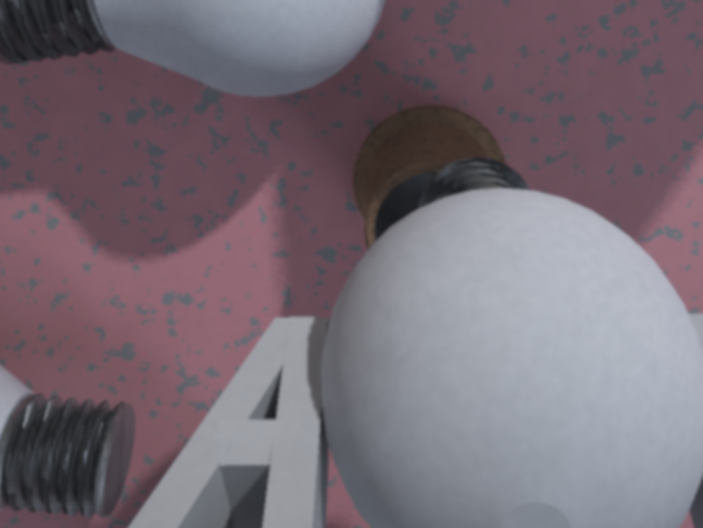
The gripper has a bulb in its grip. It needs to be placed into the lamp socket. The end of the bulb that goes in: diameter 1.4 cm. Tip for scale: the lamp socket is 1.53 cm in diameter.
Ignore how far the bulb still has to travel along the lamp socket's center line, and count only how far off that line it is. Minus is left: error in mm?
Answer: 5.0 mm
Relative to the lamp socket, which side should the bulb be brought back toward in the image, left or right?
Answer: Left
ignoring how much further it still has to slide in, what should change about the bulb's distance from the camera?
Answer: make it farther
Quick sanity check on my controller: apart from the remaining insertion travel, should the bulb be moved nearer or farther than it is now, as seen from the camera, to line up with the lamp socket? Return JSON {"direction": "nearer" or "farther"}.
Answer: {"direction": "farther"}
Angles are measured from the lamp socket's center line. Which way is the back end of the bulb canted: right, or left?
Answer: It's canted left.
